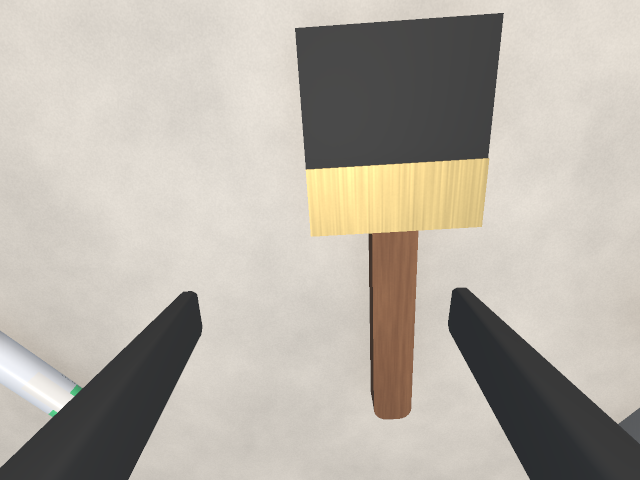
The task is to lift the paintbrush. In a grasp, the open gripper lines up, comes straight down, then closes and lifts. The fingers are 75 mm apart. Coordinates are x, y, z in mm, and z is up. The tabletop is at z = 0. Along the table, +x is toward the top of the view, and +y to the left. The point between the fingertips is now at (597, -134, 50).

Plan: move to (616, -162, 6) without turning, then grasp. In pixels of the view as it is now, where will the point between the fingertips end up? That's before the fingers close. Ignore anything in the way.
(395, 208)

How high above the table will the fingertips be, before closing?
6 mm

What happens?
It's held firmly, and lifts cleanly.
